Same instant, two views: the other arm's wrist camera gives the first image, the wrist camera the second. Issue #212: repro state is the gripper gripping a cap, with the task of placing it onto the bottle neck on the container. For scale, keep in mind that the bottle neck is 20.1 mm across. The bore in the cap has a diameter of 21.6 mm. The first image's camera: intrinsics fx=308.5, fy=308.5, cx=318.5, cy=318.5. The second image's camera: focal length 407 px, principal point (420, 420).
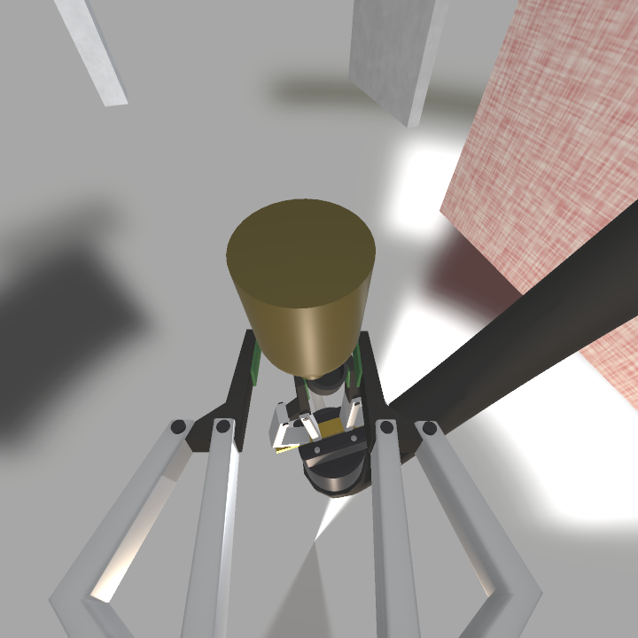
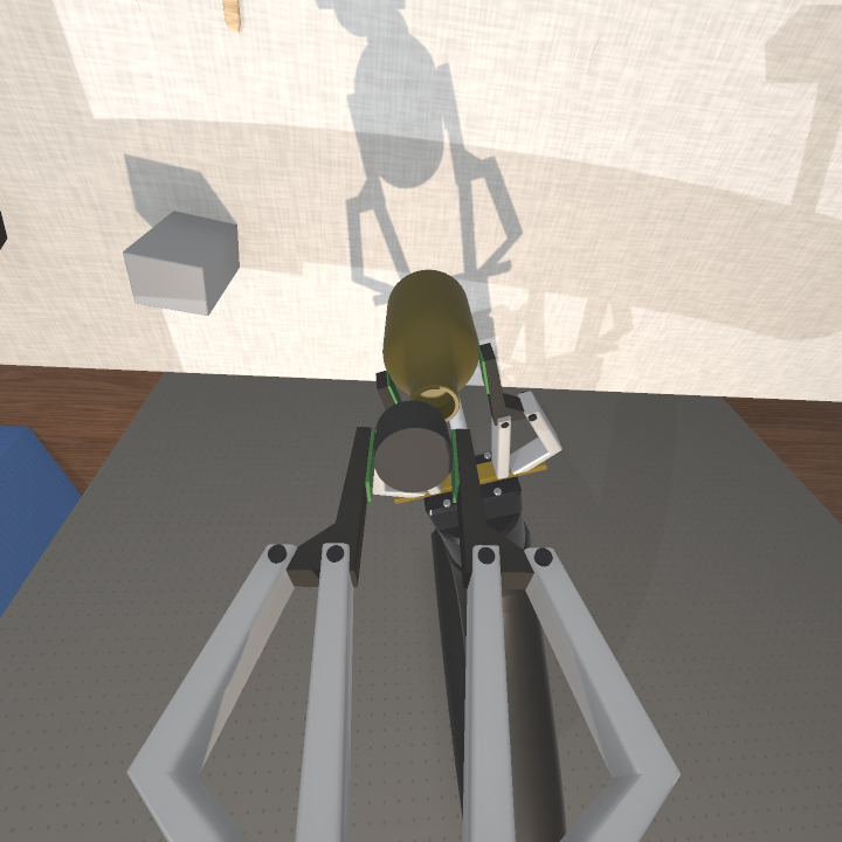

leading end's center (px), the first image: (326, 368)
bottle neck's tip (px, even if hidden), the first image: (311, 362)
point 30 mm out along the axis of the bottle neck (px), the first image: (313, 381)
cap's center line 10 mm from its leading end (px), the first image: (325, 372)
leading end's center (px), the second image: (411, 431)
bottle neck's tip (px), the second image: (434, 406)
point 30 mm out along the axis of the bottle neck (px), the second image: (438, 459)
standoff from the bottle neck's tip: 16.8 mm
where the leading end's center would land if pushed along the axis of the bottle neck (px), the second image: (411, 404)
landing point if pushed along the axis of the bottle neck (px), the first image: (326, 357)
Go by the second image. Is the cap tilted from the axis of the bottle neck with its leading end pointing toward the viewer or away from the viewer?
away
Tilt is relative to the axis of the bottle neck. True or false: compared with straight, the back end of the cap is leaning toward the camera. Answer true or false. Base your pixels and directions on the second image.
true
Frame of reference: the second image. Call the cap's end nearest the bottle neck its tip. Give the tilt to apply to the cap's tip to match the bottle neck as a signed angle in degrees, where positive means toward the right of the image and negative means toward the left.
+3°
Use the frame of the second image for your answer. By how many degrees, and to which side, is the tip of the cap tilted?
3° to the left
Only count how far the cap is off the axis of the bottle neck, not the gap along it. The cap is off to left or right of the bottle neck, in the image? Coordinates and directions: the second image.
Left
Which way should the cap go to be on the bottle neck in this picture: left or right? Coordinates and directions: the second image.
right
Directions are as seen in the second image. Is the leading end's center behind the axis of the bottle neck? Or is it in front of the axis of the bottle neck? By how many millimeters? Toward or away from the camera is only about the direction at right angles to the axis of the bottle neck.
1.5 mm in front
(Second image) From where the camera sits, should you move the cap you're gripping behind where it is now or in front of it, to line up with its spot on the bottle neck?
Behind
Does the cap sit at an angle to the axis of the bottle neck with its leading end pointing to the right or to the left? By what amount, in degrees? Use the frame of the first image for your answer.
5° right
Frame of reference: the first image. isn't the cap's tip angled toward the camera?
yes
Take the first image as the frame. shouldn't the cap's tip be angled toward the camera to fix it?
no
